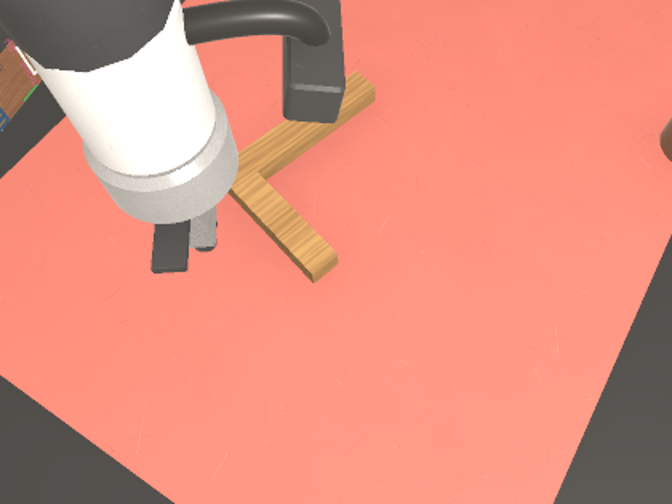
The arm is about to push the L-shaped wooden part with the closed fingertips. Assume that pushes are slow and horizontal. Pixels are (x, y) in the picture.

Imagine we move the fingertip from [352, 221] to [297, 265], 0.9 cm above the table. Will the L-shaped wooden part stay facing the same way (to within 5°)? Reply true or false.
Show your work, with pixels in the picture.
In the picture, it goes mostly left.
The center of mass is at [293, 168].
The push's line passes below the center of mass.
Pushing left, below the center of mass, turns it clockwise.
Answer: false
